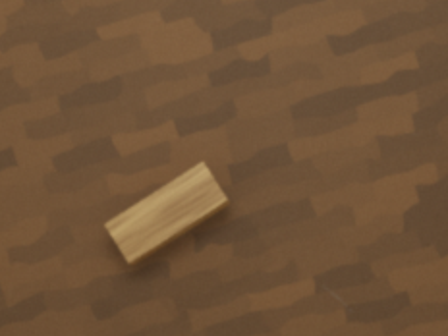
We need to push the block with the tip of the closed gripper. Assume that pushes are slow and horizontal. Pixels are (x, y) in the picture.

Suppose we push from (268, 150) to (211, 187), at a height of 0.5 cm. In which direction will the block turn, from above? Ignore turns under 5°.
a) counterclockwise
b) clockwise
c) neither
c
